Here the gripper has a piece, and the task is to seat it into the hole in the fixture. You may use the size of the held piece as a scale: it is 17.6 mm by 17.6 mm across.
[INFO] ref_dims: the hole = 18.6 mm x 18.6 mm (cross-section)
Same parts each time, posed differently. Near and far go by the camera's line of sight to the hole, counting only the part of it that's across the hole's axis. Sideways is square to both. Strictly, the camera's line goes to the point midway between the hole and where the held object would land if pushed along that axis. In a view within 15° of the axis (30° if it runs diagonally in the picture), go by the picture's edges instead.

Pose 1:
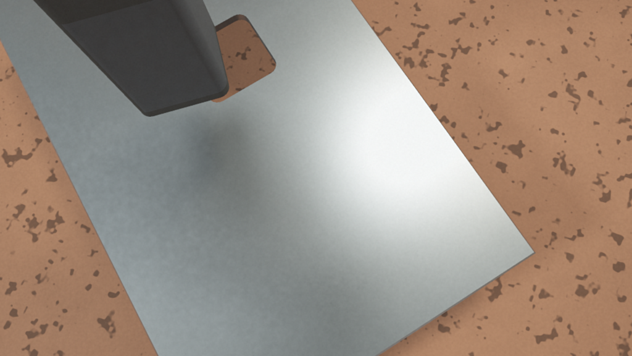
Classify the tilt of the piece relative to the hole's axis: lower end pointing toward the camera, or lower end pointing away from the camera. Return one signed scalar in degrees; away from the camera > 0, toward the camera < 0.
-2

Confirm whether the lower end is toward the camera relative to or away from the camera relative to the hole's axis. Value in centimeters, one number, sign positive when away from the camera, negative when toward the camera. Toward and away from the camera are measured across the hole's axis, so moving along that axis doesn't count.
-1.03

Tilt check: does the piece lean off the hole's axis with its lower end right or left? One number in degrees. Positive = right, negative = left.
0

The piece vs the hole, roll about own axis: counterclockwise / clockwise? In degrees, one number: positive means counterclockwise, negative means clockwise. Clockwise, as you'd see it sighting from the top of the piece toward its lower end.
-16

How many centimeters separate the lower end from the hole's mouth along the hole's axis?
2.32 cm

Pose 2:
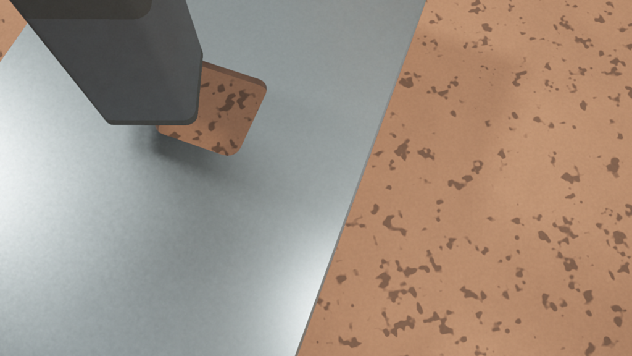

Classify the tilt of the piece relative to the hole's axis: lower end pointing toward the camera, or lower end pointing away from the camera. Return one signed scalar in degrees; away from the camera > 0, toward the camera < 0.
1

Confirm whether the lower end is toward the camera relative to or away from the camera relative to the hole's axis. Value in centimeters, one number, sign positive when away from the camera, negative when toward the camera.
0.49

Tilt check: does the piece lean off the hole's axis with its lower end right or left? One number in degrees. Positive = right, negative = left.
0

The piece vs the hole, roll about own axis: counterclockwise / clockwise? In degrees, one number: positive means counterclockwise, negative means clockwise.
20

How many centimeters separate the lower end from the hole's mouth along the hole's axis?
0.70 cm

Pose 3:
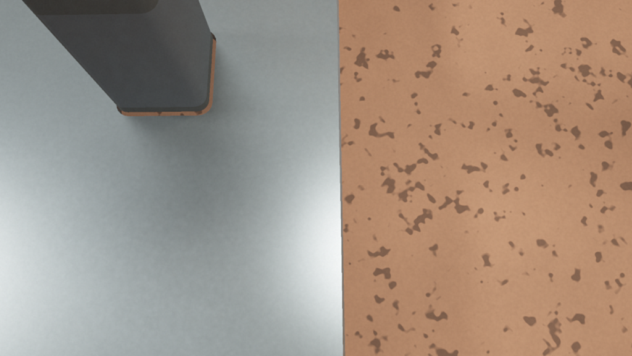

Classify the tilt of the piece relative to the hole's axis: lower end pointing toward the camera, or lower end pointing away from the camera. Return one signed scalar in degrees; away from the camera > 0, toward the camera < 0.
0

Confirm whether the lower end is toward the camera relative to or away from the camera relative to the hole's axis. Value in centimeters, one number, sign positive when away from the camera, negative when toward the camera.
0.00

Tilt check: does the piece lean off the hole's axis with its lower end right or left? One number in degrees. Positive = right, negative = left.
0

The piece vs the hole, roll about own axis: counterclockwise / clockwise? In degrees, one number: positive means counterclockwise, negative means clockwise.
0

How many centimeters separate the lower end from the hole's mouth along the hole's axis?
0.07 cm

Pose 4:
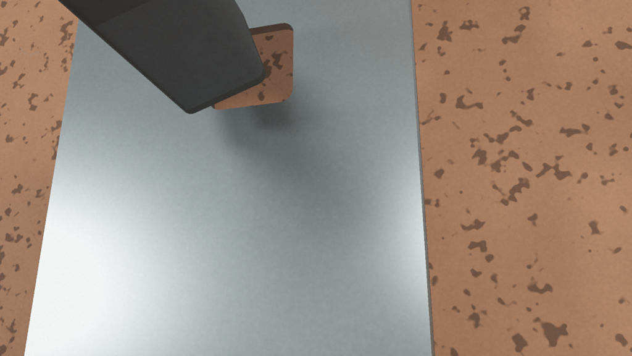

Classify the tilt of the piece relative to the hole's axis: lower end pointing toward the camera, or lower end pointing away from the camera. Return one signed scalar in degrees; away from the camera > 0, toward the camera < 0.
4

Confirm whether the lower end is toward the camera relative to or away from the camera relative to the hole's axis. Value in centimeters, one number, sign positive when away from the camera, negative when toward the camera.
-0.07

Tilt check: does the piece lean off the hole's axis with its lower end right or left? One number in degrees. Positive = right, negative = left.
-2

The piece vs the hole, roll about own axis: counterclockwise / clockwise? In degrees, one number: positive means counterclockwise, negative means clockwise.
21

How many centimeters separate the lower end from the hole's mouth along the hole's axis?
0.97 cm

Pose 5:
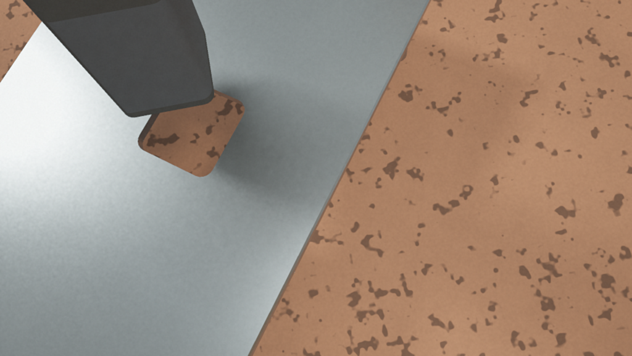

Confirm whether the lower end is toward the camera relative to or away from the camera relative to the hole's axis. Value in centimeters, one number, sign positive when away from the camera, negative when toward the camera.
0.60

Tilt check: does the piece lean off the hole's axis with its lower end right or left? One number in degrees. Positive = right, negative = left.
-5

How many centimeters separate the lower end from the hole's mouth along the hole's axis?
1.20 cm

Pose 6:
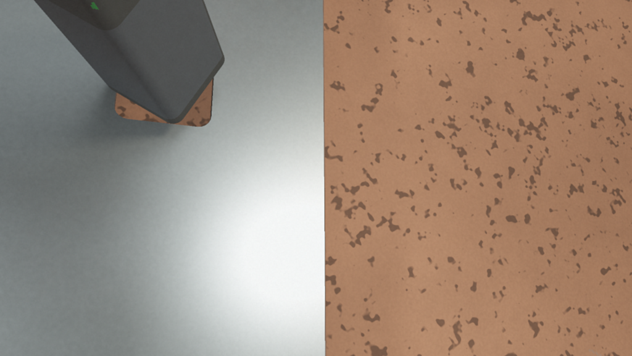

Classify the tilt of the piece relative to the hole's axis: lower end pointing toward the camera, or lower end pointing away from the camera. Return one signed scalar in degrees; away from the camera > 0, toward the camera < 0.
0

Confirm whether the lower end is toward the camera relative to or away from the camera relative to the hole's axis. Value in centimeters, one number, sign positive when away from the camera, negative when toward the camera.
0.00

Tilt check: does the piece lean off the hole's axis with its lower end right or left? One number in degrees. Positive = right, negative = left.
19

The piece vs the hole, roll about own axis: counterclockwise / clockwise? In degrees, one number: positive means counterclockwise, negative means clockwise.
-31

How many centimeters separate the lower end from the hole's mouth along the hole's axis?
0.42 cm
